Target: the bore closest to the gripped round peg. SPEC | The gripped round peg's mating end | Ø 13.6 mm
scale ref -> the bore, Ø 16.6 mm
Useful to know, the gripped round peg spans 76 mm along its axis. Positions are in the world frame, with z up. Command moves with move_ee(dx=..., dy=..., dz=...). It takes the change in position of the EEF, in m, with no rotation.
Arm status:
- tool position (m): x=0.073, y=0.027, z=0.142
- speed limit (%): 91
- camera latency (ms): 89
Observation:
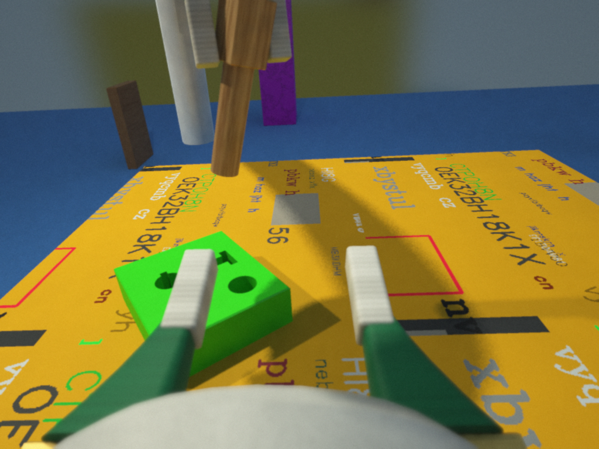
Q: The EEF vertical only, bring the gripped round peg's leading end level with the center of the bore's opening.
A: move_ee(dx=0.000, dy=0.000, dz=-0.068)

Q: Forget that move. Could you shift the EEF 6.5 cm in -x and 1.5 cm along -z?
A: move_ee(dx=-0.065, dy=0.000, dz=-0.015)
